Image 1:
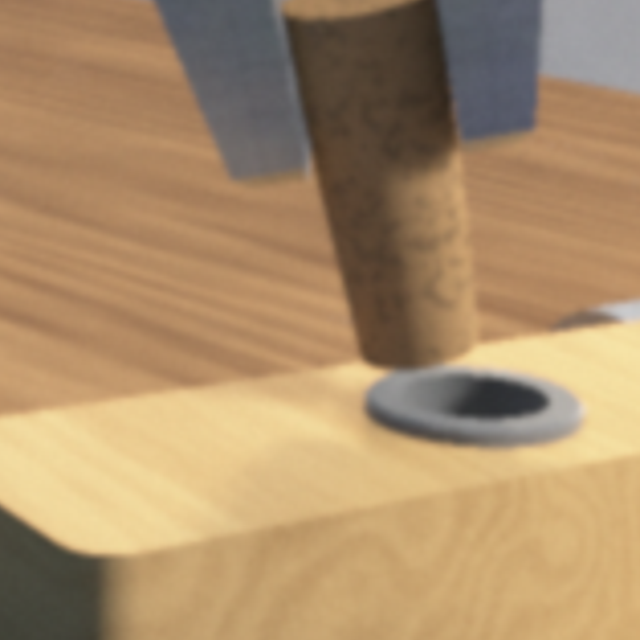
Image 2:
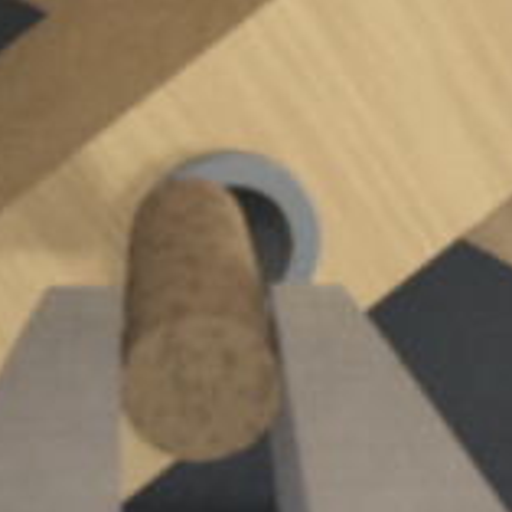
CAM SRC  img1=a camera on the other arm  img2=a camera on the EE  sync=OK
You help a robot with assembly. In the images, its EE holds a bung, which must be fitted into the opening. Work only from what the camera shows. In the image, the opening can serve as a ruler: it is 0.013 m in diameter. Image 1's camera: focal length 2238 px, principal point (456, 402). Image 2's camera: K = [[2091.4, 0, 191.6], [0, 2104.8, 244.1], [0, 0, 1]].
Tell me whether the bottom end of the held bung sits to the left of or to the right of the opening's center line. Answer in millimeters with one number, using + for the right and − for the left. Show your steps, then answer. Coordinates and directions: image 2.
Tip at (187, 229), opening at (228, 250)
Gap along the axis ≈ 3.2 mm
Pushed straight in, it lands at (179, 219)
Its miss has a component of 49.0 px to the left
Scale that way ≈ 10.25 px/mm
Offset = 49.0 / 10.25 = 4.8 mm
Answer: -4.8
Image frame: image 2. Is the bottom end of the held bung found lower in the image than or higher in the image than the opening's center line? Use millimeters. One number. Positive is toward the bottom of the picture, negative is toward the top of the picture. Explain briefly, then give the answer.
Tip at (187, 229), opening at (228, 250)
Gap along the axis ≈ 3.2 mm
Pushed straight in, it lands at (179, 219)
Its miss has a component of 35.0 px toward the top of the picture
Scale that way ≈ 10.16 px/mm
Offset = 35.0 / 10.16 = 3.4 mm
Answer: -3.4
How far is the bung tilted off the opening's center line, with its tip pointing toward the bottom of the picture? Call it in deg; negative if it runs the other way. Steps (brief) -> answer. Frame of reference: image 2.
Tip at (187, 229)
30 mm back along its center line: (199, 383)
If it were straight, that would be at (283, 339)
The difference has a component of 41.0 px toward the bottom of the picture
At about 11.85 px/mm, that's 41.0 / 11.85 = 3.5 mm
Its tail end leans asin(3.5 / 30) = 7° that way, so its tip points toward the top of the picture
Answer: -7
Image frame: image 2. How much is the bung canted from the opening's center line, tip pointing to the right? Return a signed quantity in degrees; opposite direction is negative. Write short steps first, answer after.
Tip at (187, 229)
30 mm back along its center line: (199, 383)
If it were straight, that would be at (283, 339)
The difference has a component of 81.2 px to the left
At about 12.16 px/mm, that's 81.2 / 12.16 = 6.7 mm
Its tail end leans asin(6.7 / 30) = 13° that way, so its tip points to the right
Answer: 13
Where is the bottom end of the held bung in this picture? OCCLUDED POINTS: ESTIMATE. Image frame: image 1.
(420, 345)
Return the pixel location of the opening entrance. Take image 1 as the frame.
(474, 396)
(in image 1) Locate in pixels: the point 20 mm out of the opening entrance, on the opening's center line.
(490, 164)
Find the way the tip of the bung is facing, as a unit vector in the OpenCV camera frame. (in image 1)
[0.16, 0.90, 0.41]
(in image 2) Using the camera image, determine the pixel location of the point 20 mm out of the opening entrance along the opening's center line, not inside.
(290, 320)
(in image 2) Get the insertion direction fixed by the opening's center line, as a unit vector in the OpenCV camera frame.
[-0.26, -0.29, 0.92]
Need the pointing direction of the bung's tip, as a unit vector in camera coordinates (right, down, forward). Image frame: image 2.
[-0.03, -0.41, 0.91]
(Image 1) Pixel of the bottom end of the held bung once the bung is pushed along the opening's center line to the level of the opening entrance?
(417, 381)
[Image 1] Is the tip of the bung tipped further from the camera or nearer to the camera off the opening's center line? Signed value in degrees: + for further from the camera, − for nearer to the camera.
8
